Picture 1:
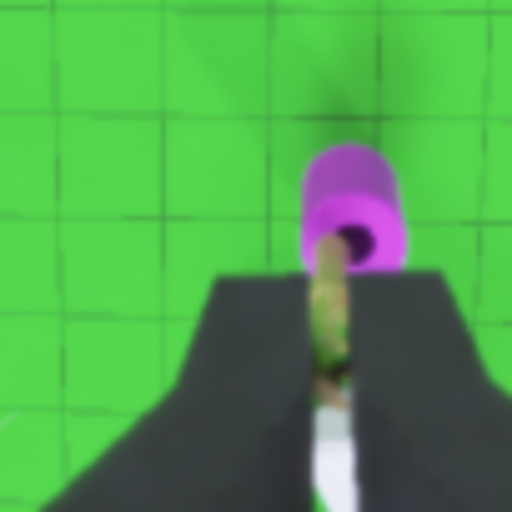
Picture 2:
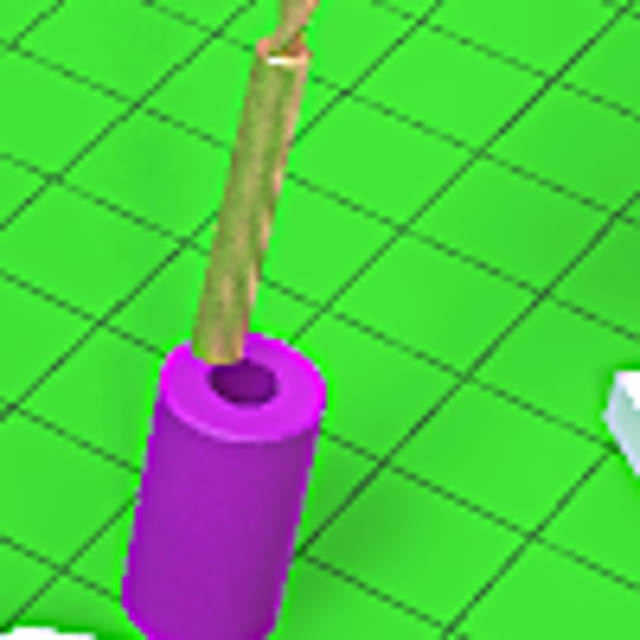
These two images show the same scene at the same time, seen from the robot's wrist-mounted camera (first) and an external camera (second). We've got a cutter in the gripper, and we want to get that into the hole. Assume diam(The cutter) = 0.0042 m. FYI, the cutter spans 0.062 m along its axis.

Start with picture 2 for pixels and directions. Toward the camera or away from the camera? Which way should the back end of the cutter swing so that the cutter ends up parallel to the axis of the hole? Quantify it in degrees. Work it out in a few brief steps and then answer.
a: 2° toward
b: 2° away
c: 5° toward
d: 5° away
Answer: If it were straight, the cutter would be seen about 50° from end-on
It's seen about 55° from end-on
Its back end leans 55 - 50 = 5° away from the camera, so its leading end points toward the camera
Answer: c
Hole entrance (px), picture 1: x=353, y=244
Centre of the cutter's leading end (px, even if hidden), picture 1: x=330, y=249
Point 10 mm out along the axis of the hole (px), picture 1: x=355, y=270
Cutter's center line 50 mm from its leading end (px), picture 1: x=330, y=358
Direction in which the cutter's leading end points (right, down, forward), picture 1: [0.06, -0.23, 0.97]
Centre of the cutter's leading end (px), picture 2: x=215, y=353
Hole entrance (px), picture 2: x=243, y=382
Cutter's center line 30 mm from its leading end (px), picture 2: x=290, y=22
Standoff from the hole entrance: 1.6 mm
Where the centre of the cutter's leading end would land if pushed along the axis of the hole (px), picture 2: x=212, y=368
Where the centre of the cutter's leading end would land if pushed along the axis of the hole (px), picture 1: x=330, y=245
